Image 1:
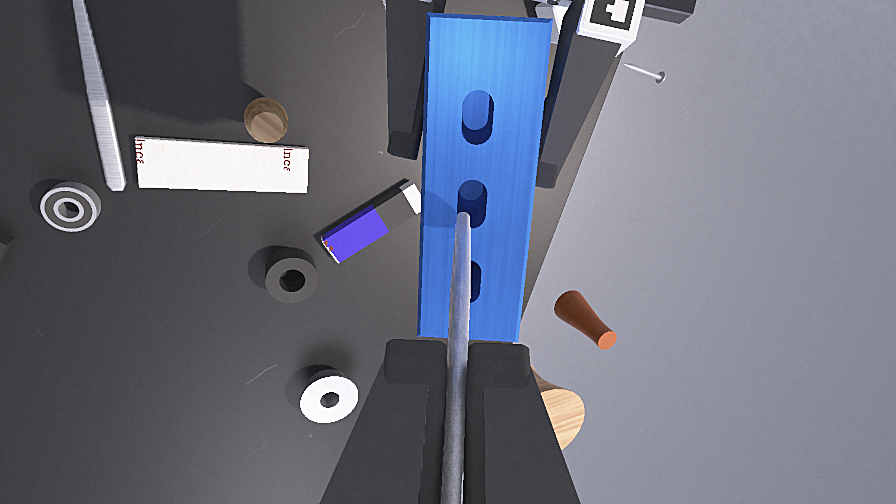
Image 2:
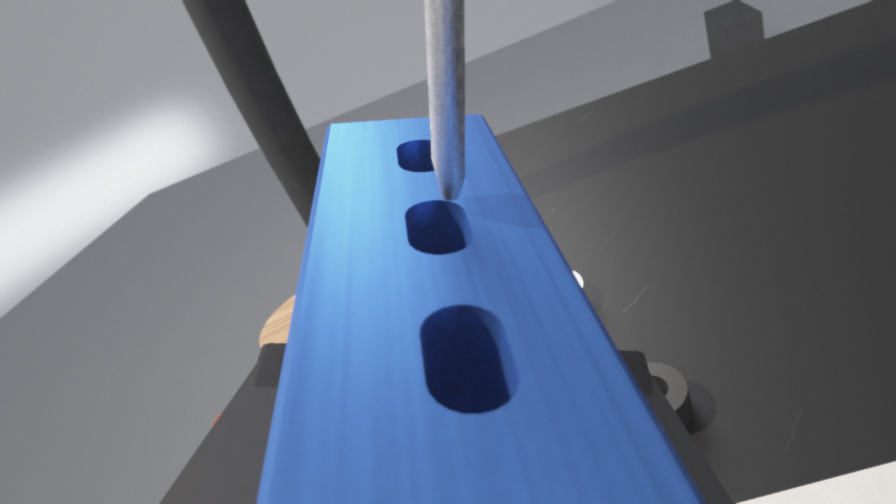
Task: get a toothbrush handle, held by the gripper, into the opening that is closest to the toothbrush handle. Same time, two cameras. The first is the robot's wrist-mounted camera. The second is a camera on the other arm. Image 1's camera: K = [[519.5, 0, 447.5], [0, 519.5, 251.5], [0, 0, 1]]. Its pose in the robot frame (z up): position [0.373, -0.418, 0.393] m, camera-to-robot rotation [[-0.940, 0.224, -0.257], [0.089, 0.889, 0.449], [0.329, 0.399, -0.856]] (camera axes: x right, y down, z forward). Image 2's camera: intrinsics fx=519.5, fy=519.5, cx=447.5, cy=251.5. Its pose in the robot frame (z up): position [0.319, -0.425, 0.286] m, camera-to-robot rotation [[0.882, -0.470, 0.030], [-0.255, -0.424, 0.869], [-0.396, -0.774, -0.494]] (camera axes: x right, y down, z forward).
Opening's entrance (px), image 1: [471, 204]
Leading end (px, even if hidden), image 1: [462, 224]
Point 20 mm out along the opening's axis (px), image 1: [472, 223]
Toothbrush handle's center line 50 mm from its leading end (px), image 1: [459, 294]
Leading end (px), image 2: [448, 190]
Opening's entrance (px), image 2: [437, 225]
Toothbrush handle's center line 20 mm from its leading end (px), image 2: [444, 50]
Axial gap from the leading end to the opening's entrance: 2 mm
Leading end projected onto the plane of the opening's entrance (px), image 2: [449, 204]
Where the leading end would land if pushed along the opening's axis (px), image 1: [462, 222]
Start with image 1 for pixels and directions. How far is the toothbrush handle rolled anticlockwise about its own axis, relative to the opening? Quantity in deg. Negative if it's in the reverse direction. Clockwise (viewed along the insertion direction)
0
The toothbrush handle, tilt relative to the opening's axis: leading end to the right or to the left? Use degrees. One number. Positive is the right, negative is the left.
0
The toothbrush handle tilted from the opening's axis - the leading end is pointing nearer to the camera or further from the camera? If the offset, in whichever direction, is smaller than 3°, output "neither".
neither
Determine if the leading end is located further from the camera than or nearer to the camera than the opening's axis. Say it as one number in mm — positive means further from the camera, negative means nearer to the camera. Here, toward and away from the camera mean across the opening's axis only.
6
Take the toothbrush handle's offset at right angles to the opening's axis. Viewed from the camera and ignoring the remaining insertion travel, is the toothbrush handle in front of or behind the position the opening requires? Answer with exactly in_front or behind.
behind
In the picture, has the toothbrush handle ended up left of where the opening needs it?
Yes
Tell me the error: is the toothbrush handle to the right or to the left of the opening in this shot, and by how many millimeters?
To the left, 3 millimeters
